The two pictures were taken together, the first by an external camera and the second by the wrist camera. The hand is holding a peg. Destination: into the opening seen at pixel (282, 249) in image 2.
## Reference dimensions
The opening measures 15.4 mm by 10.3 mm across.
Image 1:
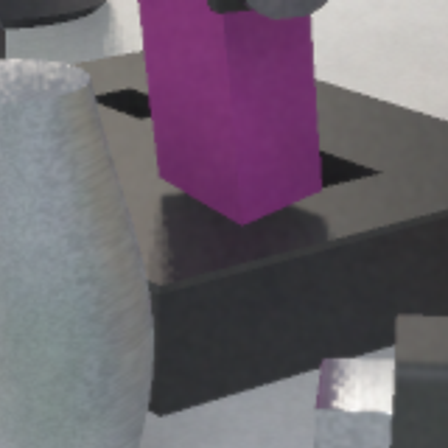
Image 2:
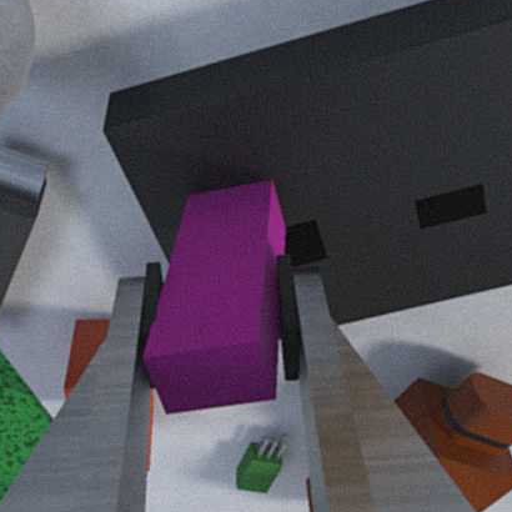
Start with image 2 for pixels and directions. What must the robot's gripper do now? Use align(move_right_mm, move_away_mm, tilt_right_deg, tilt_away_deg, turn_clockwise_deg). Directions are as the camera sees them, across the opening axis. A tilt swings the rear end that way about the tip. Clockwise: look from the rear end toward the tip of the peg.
align(7.6, 11.2, 6, 9, -2)
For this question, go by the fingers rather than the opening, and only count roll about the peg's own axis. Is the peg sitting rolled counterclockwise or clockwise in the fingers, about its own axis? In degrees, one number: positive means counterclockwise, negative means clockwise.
12
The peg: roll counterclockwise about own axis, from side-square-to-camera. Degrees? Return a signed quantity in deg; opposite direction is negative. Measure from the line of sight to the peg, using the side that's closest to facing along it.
23
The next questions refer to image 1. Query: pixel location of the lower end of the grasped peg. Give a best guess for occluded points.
(238, 184)
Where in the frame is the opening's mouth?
(301, 165)
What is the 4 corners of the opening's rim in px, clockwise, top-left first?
(221, 157), (293, 140), (383, 172), (309, 191)
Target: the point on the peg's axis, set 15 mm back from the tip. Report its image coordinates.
(226, 45)
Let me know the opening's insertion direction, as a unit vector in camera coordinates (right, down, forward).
[0.02, 0.85, 0.52]
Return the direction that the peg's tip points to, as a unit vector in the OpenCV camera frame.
[0.12, 0.75, 0.65]
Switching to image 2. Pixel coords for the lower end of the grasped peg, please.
(237, 212)
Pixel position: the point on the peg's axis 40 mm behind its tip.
(212, 365)
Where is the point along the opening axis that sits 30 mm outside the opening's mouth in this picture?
(297, 375)
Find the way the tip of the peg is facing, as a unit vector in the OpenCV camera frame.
[0.07, -0.50, 0.86]
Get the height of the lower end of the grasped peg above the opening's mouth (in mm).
1.6 mm
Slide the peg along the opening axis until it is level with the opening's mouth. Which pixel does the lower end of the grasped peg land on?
(236, 206)
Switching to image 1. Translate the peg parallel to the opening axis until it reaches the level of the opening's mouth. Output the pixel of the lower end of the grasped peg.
(238, 198)
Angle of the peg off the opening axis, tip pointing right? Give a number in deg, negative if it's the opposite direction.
5
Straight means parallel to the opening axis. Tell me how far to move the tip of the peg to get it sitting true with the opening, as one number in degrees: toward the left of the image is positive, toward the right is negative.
5°
